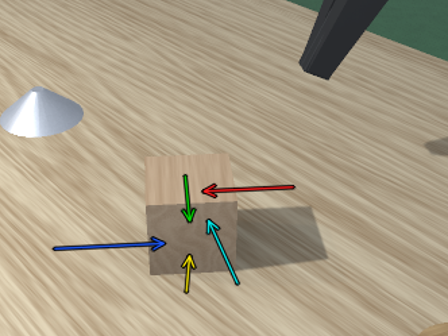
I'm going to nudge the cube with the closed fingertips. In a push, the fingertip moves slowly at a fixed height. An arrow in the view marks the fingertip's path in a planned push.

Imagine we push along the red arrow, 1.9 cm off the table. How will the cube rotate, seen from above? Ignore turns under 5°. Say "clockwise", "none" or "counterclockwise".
counterclockwise
